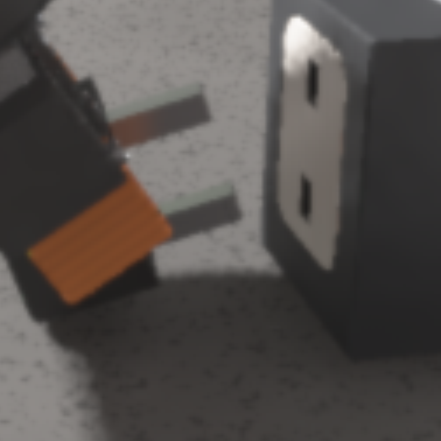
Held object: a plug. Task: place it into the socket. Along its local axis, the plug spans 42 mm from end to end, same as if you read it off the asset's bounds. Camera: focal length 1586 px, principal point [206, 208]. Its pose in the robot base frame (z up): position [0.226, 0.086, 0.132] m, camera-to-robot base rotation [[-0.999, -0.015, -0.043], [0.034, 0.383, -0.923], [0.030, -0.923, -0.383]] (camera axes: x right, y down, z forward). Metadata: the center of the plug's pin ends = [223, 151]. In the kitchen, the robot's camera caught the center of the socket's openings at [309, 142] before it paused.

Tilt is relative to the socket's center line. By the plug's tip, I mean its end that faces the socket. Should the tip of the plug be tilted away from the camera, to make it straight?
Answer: Yes

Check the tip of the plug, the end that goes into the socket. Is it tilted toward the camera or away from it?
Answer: Toward the camera

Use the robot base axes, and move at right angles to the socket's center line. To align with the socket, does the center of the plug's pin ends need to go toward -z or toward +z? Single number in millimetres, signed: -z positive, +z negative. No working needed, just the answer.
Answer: -1.3

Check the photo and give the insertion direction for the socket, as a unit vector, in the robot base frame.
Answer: [-0.97, -0.24, 0.00]

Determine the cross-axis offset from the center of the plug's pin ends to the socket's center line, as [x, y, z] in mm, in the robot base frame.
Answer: [-0.4, 1.7, 1.3]

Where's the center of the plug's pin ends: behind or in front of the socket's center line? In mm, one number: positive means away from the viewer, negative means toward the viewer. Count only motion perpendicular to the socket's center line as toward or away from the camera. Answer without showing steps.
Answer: 2.1

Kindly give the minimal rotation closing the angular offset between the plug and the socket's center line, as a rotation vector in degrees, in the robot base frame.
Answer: [4, -18, 9]

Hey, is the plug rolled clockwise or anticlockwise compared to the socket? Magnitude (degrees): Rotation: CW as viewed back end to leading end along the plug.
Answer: clockwise, 10 degrees

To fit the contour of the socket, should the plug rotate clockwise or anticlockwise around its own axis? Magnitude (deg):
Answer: anticlockwise, 10 degrees

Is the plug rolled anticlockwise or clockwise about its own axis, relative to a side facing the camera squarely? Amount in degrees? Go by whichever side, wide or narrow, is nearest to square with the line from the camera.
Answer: clockwise, 33 degrees

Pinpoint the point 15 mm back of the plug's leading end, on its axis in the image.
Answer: [143, 176]

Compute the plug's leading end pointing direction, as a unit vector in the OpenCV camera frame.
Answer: [0.95, -0.30, -0.01]

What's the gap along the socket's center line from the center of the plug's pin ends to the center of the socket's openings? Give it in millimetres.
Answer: 15.4 mm

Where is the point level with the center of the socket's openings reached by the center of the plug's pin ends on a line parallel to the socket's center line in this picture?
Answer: [305, 145]

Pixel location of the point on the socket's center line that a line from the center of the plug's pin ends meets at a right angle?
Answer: [226, 147]

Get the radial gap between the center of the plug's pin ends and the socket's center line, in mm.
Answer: 2.2 mm
